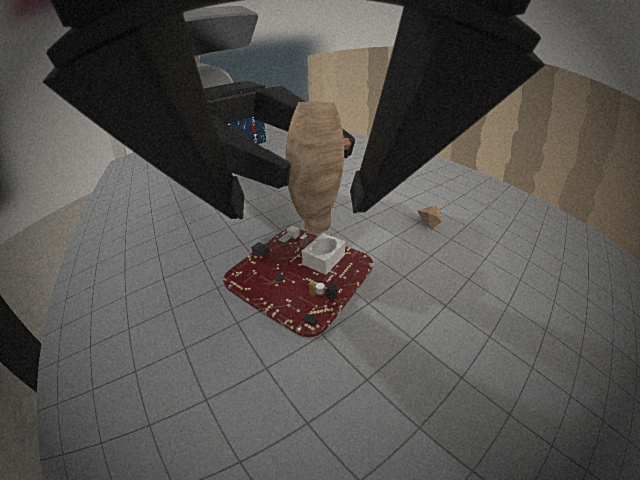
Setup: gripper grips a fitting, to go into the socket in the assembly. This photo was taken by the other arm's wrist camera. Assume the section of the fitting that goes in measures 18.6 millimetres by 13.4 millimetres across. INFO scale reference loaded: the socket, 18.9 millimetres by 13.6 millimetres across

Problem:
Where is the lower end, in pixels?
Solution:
(318, 227)
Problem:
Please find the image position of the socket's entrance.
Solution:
(324, 245)
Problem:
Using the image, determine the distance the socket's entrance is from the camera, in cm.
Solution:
15.6 cm
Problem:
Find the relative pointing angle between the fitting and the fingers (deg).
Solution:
72°
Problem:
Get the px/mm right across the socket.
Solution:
1.6
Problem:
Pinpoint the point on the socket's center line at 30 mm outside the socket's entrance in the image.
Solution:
(323, 202)
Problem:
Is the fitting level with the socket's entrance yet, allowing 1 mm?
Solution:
no
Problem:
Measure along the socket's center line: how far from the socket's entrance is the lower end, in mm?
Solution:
11 mm
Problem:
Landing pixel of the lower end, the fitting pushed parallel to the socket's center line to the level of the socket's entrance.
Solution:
(318, 242)
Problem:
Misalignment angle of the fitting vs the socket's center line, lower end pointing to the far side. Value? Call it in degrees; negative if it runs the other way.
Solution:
-5
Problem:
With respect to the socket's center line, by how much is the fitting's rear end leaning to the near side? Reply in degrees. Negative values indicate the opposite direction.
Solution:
-5
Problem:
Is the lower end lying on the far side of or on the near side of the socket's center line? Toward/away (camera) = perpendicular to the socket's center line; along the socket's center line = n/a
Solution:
far side
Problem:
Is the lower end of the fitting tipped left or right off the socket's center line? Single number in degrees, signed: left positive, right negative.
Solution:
1
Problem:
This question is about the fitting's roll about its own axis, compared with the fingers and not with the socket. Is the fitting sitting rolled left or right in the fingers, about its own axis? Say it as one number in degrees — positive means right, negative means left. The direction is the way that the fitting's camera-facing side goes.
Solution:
0
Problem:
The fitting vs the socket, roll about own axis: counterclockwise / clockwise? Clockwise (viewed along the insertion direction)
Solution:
clockwise
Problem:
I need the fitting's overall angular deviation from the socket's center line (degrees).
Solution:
5°
